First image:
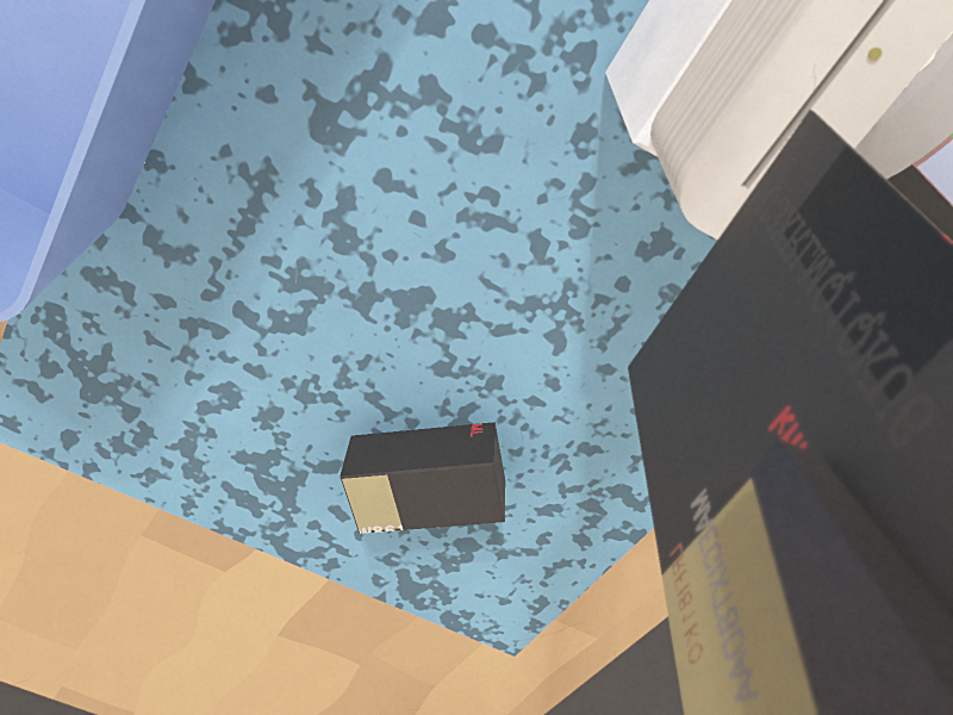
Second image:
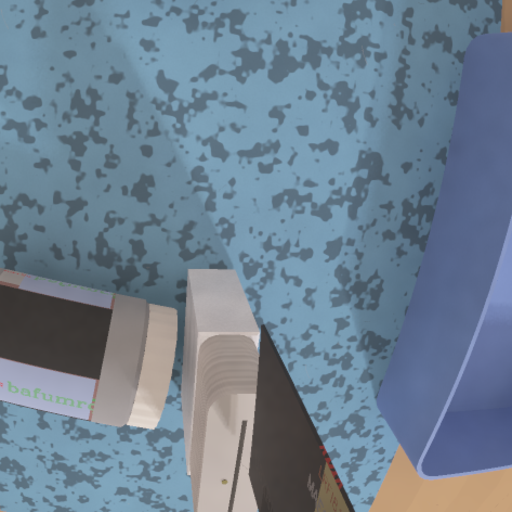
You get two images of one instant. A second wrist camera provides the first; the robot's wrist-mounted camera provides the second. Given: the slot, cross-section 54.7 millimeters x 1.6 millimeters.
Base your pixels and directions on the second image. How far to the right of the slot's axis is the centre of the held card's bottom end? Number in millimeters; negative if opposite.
+11.2

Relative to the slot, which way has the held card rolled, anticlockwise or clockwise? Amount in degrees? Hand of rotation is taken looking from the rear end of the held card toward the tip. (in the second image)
anticlockwise, 3°

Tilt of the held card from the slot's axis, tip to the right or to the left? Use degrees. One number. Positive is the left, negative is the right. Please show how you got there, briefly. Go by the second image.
Tip at [256, 407]
30 mm back along its center line: [282, 482]
If it were straight, that would be at [277, 483]
The difference has a component of 4.5 px to the right
At about 4.31 px/mm, that's 4.5 / 4.31 = 1.0 mm
Its rear end leans asin(1.0 / 30) = 2° that way, so its tip points to the left
Answer: +2

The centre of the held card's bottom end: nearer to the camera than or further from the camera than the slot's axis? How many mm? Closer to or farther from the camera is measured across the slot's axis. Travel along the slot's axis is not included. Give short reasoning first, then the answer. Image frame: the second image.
The second image: tip at [256, 407], slot at [235, 481]
The first image: tip at [711, 252], slot at [857, 42]
Let g be the gap along the axis, d the offset away from the second image's camera, and s the offset to the right in the second image
s ≈ 11.2 mm
In the second image it looks -19.5 mm out along the axis: 0.73 g + 0.68 d - 0.03 s = -19.5
In the first image it looks 37.8 mm across the axis (down is positive): -0.97 d + 0.24 s = 37.8
Solving: g = 7.5 mm, d = -36.2 mm
Answer: nearer, 36.2 mm
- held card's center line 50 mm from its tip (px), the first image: [788, 433]
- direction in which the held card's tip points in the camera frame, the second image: [-0.06, -0.26, 0.96]
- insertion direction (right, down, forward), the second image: [-0.02, -0.26, 0.96]
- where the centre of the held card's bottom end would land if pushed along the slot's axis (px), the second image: [251, 392]
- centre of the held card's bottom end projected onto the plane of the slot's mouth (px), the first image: [702, 234]

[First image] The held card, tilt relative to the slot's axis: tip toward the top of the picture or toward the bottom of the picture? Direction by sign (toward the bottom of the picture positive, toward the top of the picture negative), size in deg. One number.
+1
